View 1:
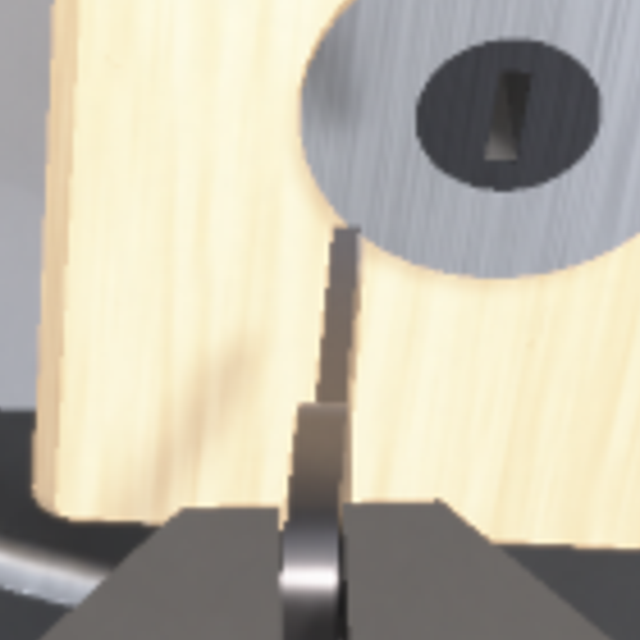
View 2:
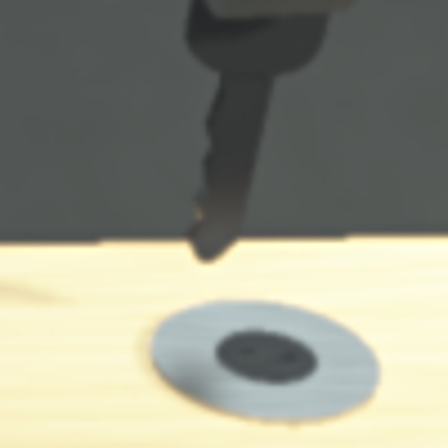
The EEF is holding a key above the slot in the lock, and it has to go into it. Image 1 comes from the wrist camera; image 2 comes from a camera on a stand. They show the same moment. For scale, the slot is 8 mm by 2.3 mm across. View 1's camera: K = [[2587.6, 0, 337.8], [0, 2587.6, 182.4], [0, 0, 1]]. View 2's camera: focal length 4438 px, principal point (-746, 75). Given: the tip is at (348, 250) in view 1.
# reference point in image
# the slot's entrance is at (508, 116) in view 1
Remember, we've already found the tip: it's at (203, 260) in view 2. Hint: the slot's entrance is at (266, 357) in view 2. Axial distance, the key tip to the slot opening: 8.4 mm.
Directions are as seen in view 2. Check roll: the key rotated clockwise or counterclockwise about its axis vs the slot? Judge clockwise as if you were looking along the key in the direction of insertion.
Counterclockwise
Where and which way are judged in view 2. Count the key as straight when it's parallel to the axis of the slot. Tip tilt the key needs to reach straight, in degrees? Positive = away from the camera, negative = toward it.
+7°
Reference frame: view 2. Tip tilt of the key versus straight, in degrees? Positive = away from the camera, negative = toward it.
-7°
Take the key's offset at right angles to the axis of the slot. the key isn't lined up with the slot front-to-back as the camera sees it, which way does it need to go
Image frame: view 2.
forward, toward the camera
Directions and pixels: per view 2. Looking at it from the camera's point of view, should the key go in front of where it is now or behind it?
front
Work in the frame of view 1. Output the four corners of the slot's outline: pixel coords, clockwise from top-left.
(500, 70), (532, 72), (516, 161), (485, 159)
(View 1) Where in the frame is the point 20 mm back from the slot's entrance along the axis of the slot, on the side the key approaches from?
(532, 291)
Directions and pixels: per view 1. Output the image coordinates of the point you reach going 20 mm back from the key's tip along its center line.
(334, 414)
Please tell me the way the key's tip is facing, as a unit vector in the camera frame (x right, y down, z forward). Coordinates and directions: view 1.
[0.05, -0.51, 0.86]
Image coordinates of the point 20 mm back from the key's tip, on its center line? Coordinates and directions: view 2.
(233, 125)
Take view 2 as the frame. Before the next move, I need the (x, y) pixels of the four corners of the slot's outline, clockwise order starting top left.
(234, 353), (293, 352), (297, 361), (239, 362)
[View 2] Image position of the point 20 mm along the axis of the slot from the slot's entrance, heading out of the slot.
(285, 228)
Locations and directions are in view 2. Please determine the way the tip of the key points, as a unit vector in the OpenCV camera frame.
[-0.12, 0.91, 0.39]
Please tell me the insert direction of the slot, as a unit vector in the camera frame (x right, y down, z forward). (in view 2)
[-0.02, 0.88, 0.48]
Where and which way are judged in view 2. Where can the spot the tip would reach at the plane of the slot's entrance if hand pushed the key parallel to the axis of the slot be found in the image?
(196, 313)
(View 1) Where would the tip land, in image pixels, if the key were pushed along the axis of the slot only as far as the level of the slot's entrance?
(345, 179)
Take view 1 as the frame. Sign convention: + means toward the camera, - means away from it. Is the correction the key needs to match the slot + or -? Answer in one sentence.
The correction is +.
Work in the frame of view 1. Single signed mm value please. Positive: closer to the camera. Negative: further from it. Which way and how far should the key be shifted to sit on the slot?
4.3
